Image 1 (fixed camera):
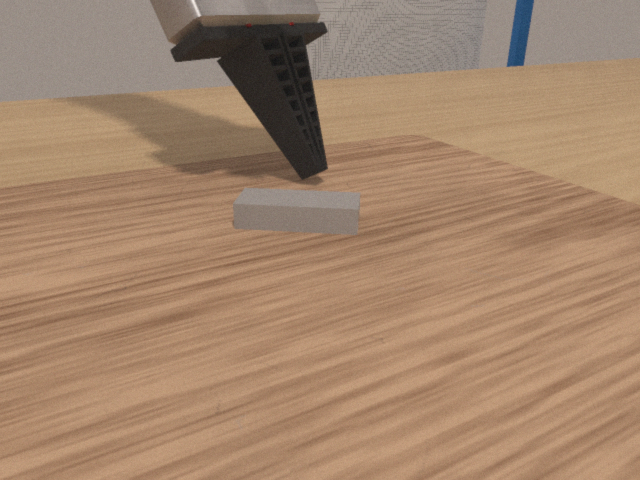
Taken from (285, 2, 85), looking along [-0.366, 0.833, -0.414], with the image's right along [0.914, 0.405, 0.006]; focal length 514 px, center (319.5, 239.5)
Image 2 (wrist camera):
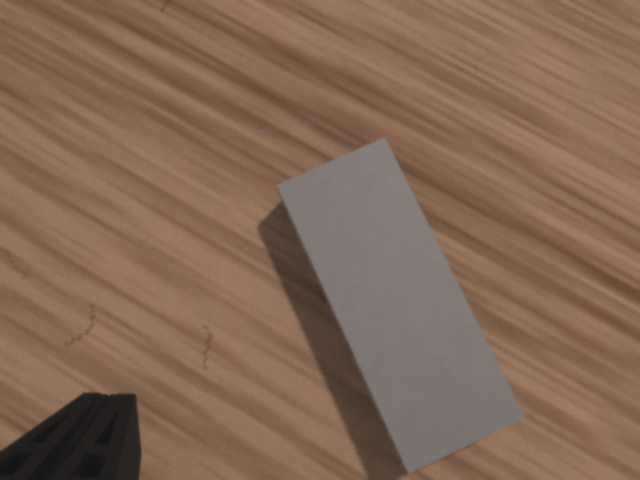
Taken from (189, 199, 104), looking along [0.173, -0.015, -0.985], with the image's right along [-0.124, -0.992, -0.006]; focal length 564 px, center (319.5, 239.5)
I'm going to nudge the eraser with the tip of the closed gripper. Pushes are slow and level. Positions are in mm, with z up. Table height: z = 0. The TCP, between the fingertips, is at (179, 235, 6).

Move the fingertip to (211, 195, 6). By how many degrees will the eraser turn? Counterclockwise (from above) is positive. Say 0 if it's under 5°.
-22

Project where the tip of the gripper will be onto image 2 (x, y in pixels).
(325, 209)
